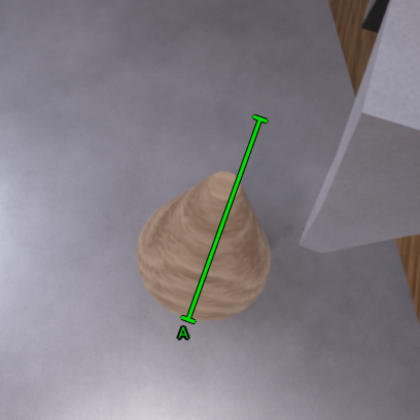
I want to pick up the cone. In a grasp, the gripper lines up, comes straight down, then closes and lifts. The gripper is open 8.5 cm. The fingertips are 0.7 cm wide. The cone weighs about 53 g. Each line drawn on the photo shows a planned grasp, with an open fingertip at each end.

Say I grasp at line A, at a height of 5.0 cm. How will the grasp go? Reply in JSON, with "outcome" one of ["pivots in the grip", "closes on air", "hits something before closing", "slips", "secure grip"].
{"outcome": "secure grip"}
